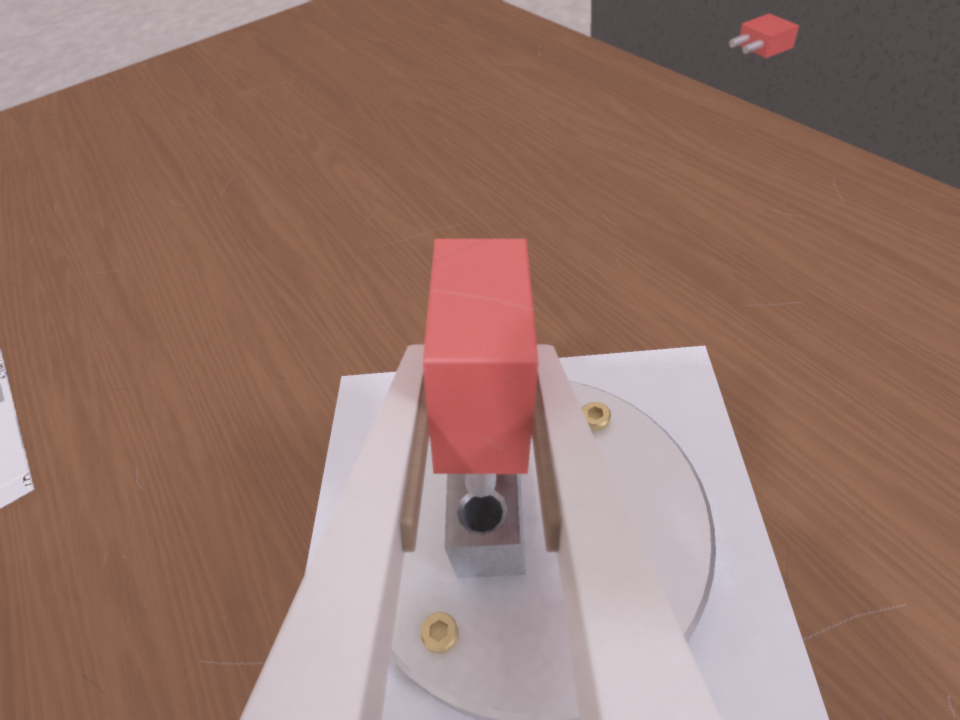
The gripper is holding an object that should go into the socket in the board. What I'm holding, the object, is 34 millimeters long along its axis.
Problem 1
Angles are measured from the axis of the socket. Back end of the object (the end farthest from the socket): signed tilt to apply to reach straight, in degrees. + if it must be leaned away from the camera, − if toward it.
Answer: -4°
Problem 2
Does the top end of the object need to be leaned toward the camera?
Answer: Yes
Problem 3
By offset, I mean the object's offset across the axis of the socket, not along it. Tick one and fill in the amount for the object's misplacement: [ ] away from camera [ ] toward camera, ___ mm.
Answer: Away from camera, 3 mm
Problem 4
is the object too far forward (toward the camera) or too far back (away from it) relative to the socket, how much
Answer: too far back, 3 mm
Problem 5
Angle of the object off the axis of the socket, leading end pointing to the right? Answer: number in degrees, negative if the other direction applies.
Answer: -8
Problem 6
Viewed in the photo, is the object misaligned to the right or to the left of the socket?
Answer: Right
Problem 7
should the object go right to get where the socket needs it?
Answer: no
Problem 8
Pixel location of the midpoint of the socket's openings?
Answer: (481,477)
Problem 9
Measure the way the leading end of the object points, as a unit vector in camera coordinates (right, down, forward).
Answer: [0.00, 0.71, 0.71]
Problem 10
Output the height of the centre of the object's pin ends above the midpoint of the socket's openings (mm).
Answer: 2 mm
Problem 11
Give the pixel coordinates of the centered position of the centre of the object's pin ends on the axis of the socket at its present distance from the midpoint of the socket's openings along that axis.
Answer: (480,471)
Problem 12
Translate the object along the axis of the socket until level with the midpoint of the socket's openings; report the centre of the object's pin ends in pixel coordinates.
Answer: (482,460)
